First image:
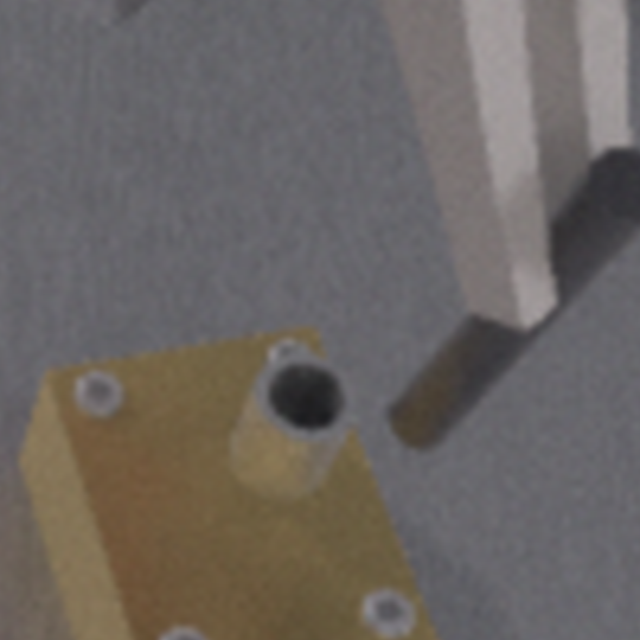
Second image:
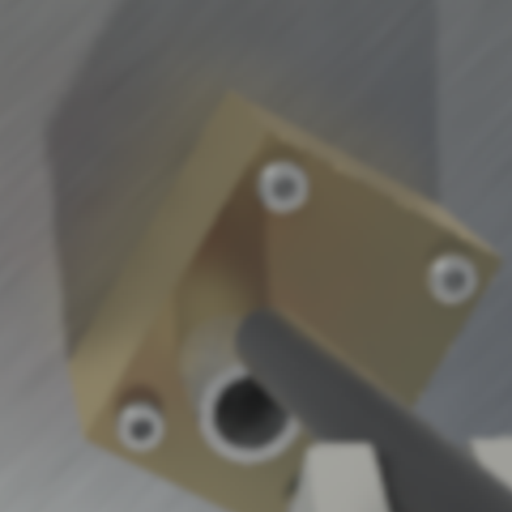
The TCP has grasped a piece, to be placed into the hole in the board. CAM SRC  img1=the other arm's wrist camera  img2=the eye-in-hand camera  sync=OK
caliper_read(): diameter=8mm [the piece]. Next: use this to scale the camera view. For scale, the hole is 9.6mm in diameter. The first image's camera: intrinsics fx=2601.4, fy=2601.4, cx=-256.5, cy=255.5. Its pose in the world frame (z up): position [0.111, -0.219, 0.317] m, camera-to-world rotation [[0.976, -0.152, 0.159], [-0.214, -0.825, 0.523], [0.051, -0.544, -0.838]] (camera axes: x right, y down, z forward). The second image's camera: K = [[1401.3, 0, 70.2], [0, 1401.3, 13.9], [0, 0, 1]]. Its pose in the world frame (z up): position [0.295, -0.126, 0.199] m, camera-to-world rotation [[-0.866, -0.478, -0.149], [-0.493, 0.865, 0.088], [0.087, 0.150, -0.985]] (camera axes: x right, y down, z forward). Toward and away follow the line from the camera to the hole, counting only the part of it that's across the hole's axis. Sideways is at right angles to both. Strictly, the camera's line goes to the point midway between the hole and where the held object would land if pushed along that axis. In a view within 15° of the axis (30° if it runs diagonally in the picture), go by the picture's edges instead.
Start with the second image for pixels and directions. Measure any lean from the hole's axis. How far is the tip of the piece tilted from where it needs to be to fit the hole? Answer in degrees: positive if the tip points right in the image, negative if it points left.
-6.3°
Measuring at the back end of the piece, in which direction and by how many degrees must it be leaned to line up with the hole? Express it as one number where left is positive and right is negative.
+6.3°
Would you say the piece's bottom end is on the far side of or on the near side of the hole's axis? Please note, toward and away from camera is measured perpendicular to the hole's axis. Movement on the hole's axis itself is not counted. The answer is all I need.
Near side
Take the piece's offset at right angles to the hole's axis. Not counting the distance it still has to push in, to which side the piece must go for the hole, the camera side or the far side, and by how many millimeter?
To the far side, 12 mm.
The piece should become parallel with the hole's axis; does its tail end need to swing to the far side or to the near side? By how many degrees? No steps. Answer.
Far side, 4.9°
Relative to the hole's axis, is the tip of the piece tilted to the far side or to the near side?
Far side
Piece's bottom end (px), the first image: (420, 419)
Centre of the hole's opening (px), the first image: (306, 396)
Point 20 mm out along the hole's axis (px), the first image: (346, 311)
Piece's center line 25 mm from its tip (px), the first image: (495, 335)
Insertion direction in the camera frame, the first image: [-0.05, 0.54, 0.84]
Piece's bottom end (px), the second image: (269, 342)
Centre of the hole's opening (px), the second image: (251, 412)
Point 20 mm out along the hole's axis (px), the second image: (291, 492)
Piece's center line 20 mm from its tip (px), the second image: (327, 394)
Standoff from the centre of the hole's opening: 12 mm
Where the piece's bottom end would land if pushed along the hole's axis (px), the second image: (246, 305)
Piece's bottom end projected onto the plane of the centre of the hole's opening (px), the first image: (394, 466)
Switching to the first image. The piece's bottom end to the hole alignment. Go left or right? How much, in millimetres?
Left, 13 mm
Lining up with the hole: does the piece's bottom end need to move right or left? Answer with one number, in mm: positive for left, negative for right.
13
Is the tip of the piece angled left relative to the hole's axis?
Yes
